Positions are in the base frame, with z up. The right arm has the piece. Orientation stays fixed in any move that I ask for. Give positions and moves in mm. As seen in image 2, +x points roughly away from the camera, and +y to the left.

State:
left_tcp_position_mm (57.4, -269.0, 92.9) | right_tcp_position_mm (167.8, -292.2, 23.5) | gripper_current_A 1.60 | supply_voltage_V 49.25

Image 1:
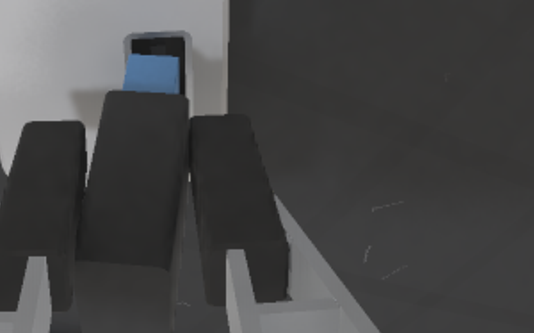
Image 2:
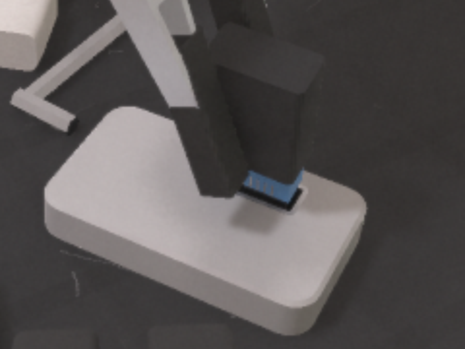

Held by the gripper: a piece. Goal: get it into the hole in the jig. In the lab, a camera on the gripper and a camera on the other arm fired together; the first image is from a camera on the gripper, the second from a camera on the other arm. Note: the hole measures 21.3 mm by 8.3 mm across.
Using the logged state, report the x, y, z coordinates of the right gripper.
(167.8, -292.2, 23.5)

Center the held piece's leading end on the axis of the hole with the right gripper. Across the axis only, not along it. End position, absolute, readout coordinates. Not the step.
(168.5, -292.8, 23.5)

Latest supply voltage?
49.25 V
